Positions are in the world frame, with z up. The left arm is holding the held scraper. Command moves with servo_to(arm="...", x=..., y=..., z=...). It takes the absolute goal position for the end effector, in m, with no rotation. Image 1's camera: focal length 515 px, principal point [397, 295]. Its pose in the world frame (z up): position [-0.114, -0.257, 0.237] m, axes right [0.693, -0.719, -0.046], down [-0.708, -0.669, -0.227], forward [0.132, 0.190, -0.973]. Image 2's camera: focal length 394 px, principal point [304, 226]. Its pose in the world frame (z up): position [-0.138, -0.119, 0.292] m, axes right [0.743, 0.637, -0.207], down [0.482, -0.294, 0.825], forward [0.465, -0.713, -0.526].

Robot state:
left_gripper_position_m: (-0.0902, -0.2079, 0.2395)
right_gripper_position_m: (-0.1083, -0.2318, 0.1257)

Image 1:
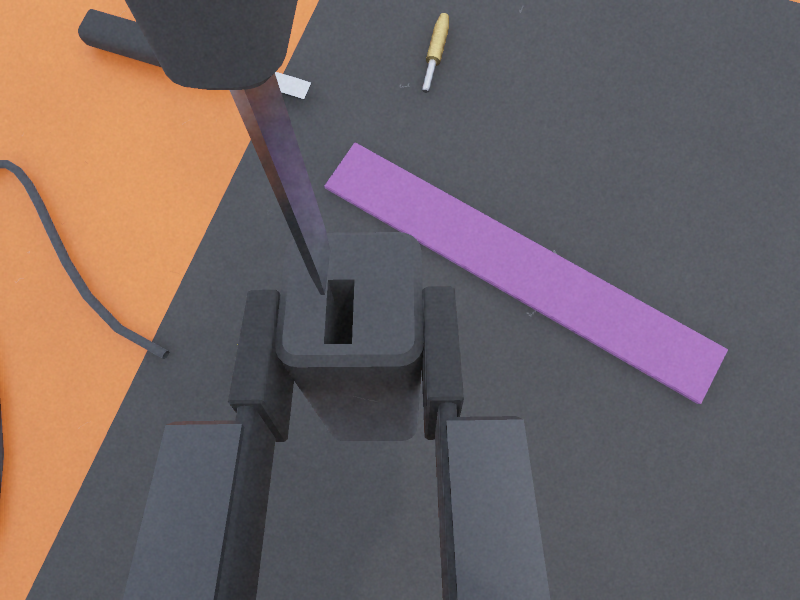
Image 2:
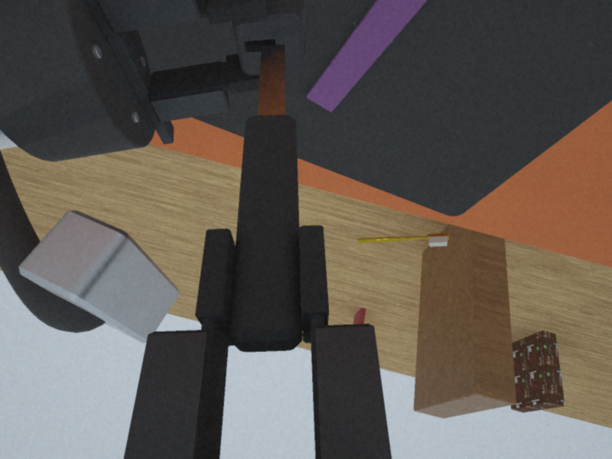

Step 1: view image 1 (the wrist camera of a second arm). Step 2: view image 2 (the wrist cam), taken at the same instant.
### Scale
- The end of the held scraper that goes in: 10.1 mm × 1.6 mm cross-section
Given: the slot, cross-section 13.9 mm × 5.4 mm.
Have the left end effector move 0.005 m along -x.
servo_to(arm="left", x=-0.0952, y=-0.2079, z=0.2395)
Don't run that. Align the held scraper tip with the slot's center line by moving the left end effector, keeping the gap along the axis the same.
servo_to(arm="left", x=-0.0928, y=-0.2139, z=0.2408)
